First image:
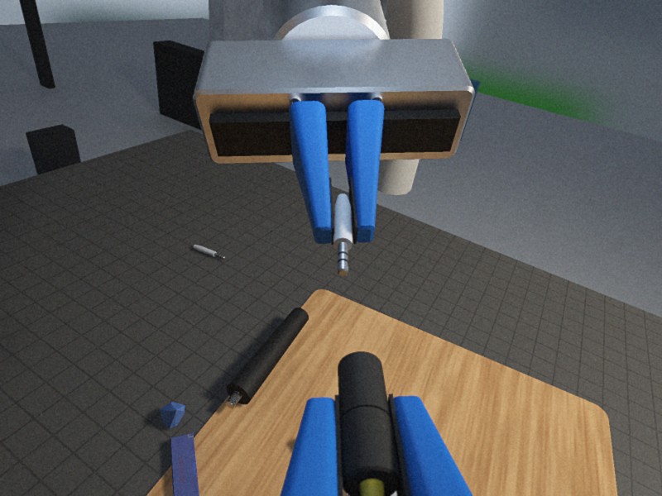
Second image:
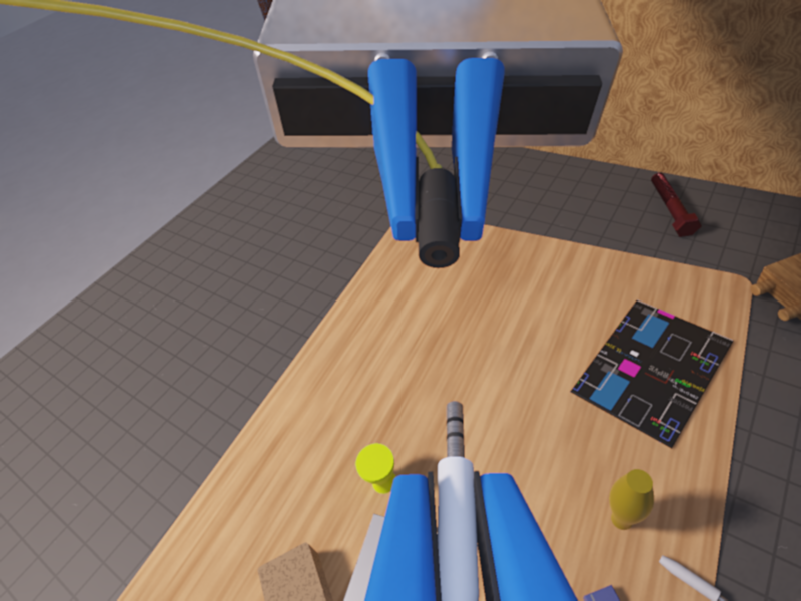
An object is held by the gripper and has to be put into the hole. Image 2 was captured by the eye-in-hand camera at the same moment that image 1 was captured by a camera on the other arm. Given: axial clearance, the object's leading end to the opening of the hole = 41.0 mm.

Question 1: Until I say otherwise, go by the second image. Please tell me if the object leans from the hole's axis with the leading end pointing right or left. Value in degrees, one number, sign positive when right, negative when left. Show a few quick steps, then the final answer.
Leading end at (454, 404)
30 mm back along its center line: (457, 554)
If it were straight, that would be at (461, 564)
The difference has a component of 4.0 px left
At about 5.92 px/mm, that's 4.0 / 5.92 = 0.7 mm
Its back end leans asin(0.7 / 30) = 1° that way, so its leading end points right
Answer: 1

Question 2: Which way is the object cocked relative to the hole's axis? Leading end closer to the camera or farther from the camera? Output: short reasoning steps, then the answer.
If it were straight, the object would be seen about 65° from end-on
It's seen about 54° from end-on
Its back end leans 65 - 54 = 11° closer to the camera, so its leading end points farther from the camera
Answer: Farther
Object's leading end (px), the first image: (342, 273)
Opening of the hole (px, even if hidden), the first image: (359, 367)
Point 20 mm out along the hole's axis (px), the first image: (354, 314)
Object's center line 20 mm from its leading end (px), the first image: (342, 234)
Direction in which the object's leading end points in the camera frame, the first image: [-0.02, 0.66, -0.75]
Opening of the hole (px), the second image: (438, 255)
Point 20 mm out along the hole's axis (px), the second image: (440, 319)
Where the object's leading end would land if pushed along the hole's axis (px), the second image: (448, 256)
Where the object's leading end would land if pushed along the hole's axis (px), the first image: (349, 368)

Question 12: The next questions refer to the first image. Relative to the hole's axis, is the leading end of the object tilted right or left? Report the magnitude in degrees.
3° left

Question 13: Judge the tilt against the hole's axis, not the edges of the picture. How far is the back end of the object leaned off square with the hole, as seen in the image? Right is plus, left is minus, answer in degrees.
3°
